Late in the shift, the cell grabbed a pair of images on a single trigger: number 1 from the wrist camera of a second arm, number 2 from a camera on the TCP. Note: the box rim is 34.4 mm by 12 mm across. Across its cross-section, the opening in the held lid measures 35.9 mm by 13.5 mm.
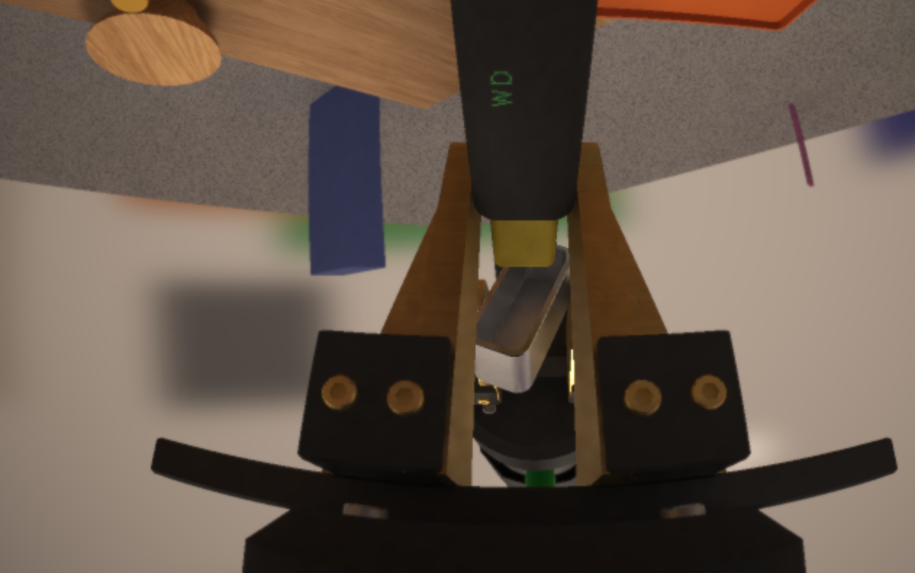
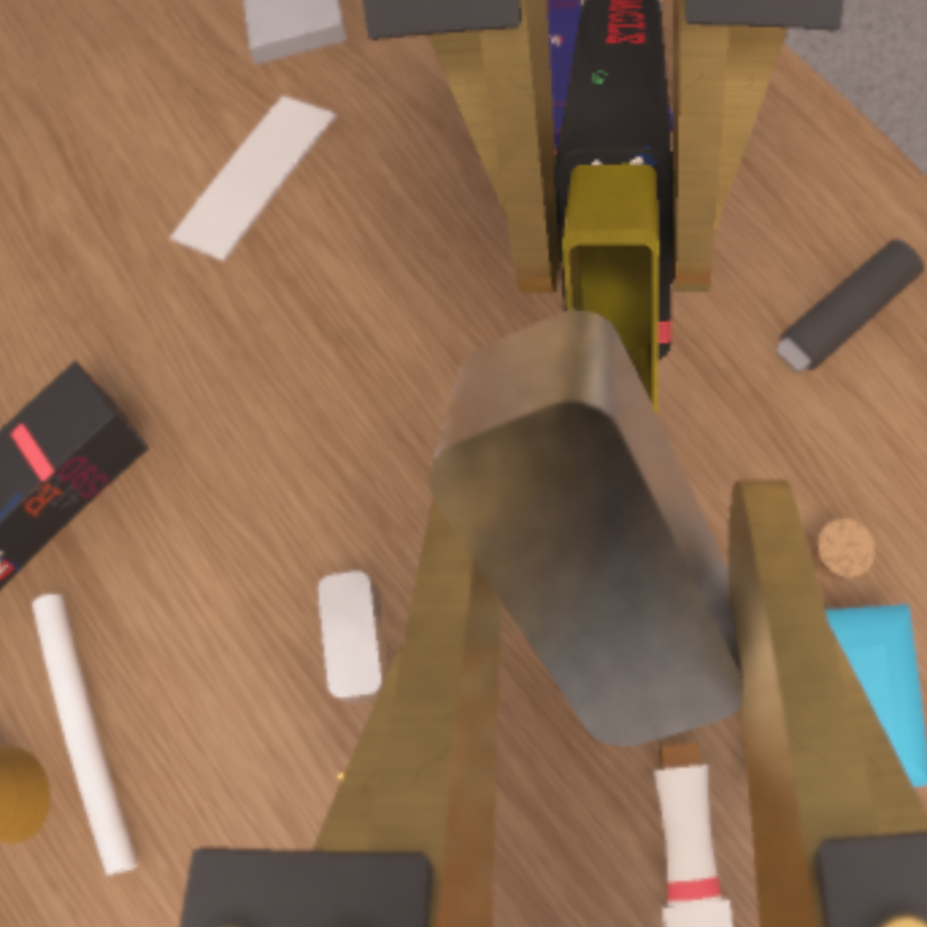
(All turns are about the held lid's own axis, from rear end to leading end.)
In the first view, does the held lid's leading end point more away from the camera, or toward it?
toward
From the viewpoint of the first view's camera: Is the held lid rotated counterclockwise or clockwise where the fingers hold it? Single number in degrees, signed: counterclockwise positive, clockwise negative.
-22
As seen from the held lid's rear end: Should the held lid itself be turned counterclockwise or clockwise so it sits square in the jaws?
clockwise
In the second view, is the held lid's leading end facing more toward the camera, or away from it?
away
